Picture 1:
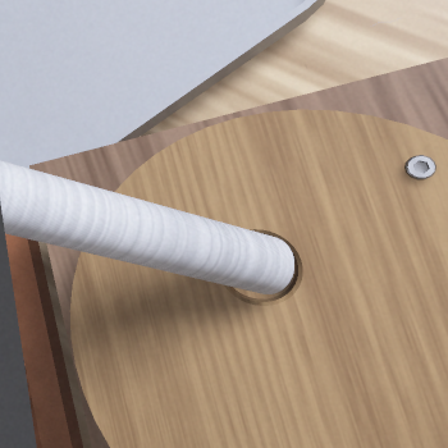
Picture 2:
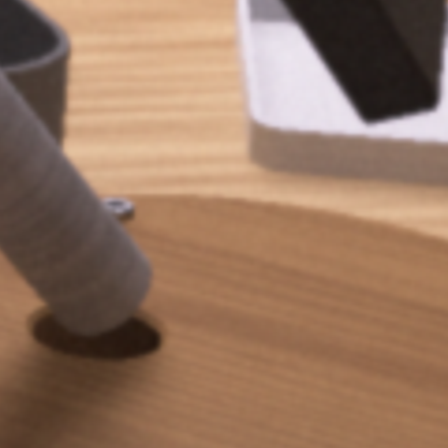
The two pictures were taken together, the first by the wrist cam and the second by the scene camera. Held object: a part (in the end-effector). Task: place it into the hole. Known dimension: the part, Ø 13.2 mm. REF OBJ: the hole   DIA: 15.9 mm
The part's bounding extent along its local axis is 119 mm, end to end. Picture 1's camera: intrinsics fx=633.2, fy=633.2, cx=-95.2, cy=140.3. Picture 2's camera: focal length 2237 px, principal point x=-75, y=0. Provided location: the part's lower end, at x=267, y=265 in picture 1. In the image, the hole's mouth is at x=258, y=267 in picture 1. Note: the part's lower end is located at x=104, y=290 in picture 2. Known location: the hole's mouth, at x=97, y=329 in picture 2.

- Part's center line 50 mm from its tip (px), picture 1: x=88, y=219
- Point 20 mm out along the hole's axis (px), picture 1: x=260, y=269
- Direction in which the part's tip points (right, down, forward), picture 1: [0.91, 0.25, 0.34]
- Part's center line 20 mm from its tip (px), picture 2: x=22, y=190
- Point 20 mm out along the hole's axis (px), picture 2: x=108, y=174
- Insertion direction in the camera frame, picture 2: [-0.05, 0.96, 0.28]
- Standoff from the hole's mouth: 4 mm
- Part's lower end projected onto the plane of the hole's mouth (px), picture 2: x=101, y=323
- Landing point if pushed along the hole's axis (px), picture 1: x=266, y=264

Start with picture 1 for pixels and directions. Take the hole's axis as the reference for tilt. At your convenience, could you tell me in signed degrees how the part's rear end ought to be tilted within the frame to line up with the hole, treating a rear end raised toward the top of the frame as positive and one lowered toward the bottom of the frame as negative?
-10.9°

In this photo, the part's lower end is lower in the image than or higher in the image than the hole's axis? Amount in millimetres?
Higher, 1 mm

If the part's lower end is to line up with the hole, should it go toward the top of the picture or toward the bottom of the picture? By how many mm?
Down, 1 mm

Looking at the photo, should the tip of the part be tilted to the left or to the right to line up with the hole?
To the left.

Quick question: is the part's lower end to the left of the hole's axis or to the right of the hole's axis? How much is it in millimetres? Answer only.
Right, 2 mm

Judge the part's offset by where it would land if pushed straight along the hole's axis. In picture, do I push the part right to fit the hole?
No

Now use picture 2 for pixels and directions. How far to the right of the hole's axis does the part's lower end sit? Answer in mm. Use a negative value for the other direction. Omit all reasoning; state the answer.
0
